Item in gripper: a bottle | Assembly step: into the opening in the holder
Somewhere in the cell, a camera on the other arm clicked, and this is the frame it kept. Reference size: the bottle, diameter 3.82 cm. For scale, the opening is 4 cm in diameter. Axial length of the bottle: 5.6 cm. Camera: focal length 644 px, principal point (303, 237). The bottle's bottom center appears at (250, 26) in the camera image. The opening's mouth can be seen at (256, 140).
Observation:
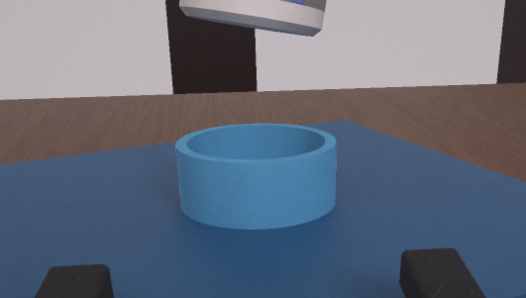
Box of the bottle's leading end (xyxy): [186, 15, 312, 36]
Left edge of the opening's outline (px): (186, 142)
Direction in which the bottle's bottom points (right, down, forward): [-0.15, 0.95, 0.27]
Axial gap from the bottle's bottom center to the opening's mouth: 31.7 mm
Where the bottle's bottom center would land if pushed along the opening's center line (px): (254, 141)
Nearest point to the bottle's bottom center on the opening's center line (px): (252, 26)

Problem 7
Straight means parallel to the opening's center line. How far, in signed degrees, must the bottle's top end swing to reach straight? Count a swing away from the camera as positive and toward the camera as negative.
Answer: -6°

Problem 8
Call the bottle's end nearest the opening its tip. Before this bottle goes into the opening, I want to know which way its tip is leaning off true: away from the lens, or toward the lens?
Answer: Toward the lens

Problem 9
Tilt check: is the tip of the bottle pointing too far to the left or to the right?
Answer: left

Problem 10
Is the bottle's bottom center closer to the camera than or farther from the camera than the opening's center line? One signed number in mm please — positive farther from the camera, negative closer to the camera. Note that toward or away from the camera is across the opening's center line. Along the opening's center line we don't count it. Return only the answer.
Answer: -0.9
